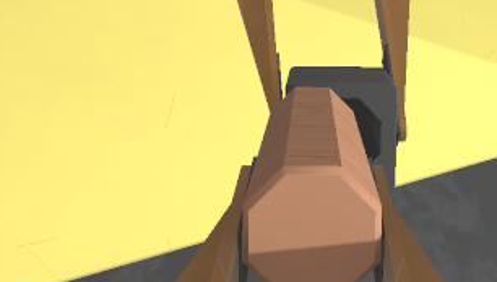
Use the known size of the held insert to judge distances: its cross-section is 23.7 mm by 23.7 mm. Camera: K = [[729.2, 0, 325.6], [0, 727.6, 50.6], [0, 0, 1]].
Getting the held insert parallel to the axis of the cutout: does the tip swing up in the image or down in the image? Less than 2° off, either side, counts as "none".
none

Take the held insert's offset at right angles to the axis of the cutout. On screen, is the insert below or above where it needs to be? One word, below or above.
above
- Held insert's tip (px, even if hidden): [311, 126]
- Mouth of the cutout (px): [340, 137]
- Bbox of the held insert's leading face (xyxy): [275, 90, 348, 162]
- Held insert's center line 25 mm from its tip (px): [311, 146]
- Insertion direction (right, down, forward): [-0.02, -0.11, 0.99]
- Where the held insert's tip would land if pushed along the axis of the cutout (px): [311, 123]
